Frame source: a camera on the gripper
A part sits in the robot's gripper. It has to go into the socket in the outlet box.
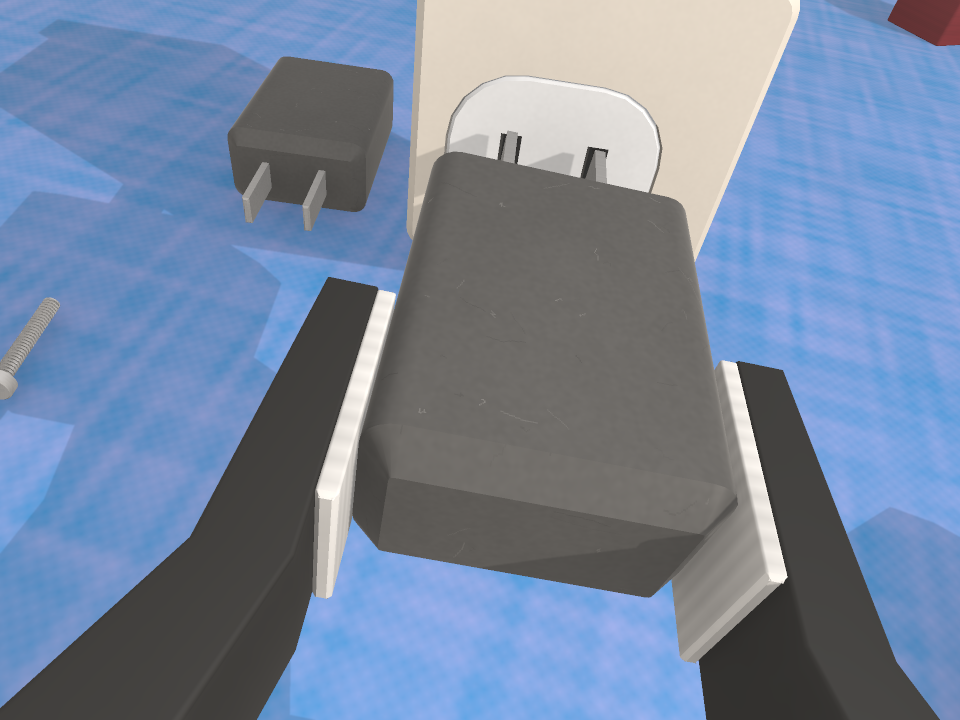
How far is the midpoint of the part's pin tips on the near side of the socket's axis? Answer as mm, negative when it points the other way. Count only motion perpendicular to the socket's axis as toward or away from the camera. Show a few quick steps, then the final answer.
Leading end at (551, 159), socket at (549, 165)
Gap along the axis ≈ 2.0 mm
Pushed straight in, it lands at (551, 152)
Its miss has a component of 13.3 px to the near side
Scale that way ≈ 6.2 px/mm
Offset = 13.3 / 6.2 = 2.1 mm
Final answer: 2.1
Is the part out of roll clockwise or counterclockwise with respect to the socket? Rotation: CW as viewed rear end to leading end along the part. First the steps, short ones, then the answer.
Across its leading end, its midline runs from (503, 148) to (598, 169)
Matched to the socket, that would run from (502, 151) to (599, 166)
So it's rolled about 4° clockwise
Final answer: Clockwise
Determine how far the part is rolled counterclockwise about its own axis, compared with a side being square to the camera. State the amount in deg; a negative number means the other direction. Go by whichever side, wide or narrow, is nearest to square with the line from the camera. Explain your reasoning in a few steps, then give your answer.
Across its leading end, its midline runs from (503, 148) to (598, 169)
Square to the camera, that would run from (502, 158) to (600, 160)
So it's rolled about 12° clockwise
Final answer: -12
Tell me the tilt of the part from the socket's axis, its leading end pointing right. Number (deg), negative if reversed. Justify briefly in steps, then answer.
Leading end at (551, 159)
50 mm back along its center line: (536, 437)
If it were straight, that would be at (539, 425)
The difference has a component of 2.3 px left
At about 10.64 px/mm, that's 2.3 / 10.64 = 0.2 mm
Its rear end leans asin(0.2 / 50) = 0° that way
Final answer: 0
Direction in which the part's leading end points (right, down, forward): [0.10, -0.73, 0.68]
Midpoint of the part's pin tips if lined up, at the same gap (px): (549, 172)
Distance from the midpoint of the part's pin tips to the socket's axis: 2.1 mm
